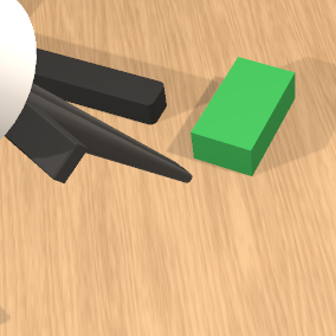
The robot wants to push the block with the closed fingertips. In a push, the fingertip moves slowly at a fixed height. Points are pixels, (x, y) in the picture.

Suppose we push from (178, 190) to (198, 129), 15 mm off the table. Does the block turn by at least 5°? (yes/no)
yes

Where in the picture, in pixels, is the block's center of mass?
(244, 114)

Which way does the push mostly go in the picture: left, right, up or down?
up
